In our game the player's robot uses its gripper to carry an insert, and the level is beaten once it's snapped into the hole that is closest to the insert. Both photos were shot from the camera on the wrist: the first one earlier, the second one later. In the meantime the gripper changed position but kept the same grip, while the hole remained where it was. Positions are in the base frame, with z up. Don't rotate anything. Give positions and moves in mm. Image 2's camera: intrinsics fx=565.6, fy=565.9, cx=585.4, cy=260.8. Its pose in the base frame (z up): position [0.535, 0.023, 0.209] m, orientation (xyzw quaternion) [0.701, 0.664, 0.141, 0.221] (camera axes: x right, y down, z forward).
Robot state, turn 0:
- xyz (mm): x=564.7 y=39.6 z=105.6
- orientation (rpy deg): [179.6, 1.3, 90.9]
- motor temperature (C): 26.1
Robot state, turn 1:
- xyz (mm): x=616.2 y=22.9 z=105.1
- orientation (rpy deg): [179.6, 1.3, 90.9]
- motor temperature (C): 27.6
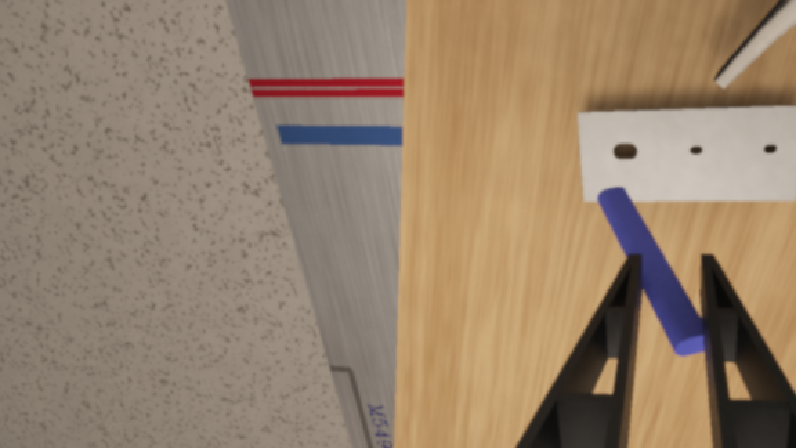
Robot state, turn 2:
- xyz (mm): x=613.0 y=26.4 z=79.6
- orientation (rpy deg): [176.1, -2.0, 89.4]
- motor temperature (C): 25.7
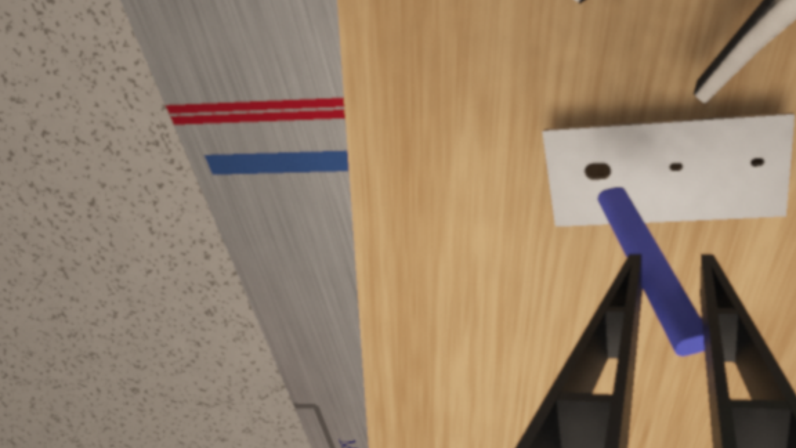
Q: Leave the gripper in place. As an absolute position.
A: x=613.0 y=26.4 z=79.6
